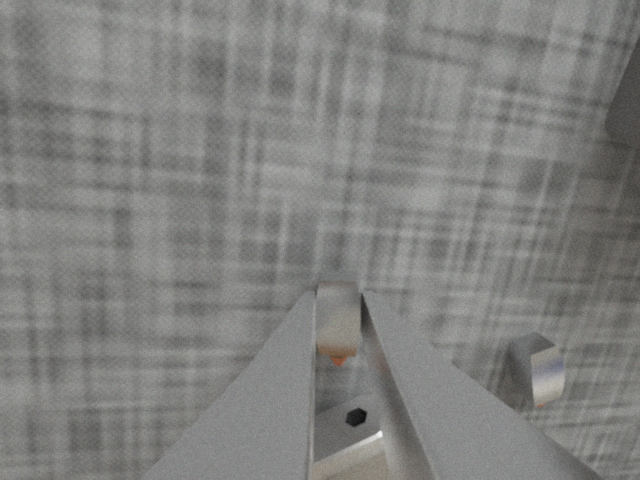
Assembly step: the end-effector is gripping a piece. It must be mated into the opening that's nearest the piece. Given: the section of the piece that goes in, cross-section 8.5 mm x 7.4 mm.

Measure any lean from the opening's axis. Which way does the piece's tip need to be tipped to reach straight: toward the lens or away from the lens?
Away from the lens, by 4°.
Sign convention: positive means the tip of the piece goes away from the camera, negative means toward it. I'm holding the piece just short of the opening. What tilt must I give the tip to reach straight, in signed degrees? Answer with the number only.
4
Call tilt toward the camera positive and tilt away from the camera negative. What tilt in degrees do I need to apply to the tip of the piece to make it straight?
-4°
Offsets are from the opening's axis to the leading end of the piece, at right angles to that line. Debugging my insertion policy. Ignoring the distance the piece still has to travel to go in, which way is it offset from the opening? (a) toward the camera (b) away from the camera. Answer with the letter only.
b
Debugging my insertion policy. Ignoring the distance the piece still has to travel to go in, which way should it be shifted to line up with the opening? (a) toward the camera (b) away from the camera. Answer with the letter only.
a
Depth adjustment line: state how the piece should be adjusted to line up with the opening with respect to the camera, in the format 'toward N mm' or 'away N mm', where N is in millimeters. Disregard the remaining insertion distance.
toward 3.7 mm
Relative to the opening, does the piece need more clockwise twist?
No.
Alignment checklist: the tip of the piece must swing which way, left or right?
right
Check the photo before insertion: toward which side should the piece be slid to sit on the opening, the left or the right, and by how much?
The left, 1.4 mm
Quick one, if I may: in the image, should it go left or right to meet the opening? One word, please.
left
